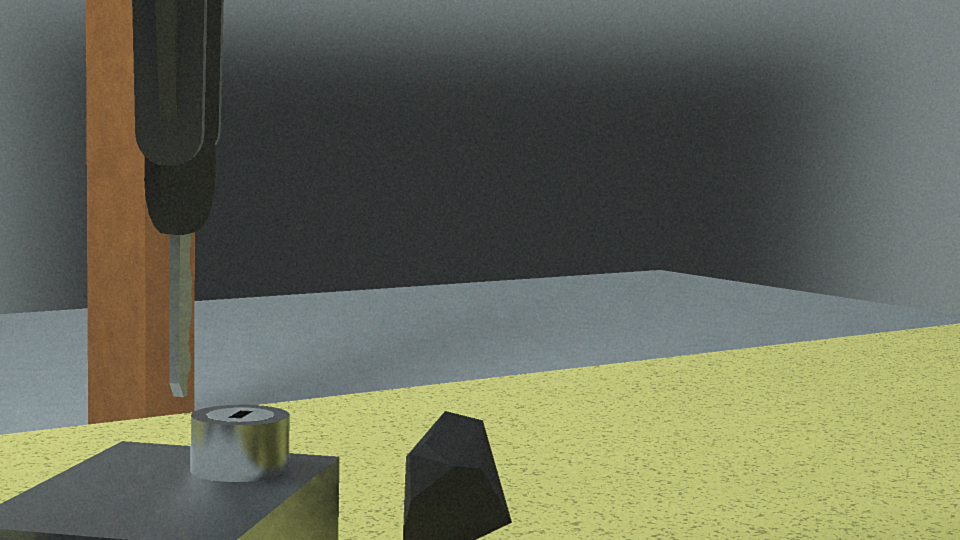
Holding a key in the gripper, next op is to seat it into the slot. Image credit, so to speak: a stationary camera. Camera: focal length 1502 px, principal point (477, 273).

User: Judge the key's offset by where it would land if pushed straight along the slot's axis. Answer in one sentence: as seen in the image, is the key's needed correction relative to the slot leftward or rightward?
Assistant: Its needed correction is rightward.
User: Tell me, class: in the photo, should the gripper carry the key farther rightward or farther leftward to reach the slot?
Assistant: It should carry it farther rightward.
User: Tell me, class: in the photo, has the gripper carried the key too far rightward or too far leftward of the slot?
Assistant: It has carried it too far leftward.
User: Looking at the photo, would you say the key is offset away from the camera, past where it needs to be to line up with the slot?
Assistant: Yes
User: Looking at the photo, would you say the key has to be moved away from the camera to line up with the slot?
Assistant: No
